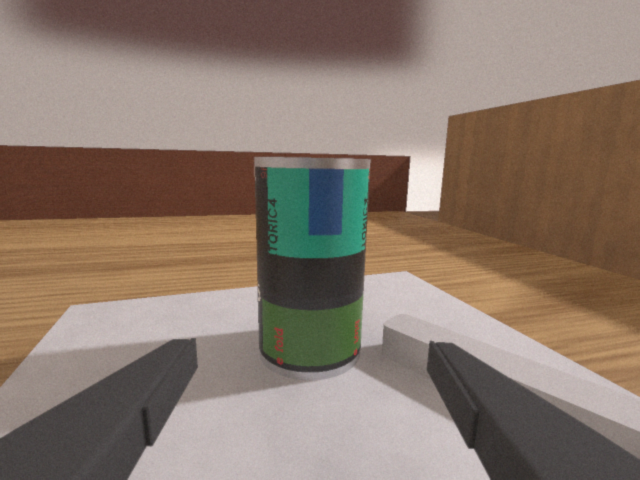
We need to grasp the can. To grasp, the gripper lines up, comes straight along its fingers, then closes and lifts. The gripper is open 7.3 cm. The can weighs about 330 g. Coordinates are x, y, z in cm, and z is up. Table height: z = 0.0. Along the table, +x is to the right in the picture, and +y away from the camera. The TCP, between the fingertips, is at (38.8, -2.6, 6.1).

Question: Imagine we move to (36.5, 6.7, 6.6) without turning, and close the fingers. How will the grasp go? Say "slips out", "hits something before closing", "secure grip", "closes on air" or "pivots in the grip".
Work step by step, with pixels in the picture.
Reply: Open fingertips: (213, 255) and (339, 257)
Their height above the table: 6.6 cm
Way in: a finger hits the can at (342, 257).
Answer: hits something before closing

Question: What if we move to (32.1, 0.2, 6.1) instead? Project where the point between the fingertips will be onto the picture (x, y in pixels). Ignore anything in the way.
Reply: (145, 312)

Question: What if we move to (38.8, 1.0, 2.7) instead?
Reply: (313, 377)
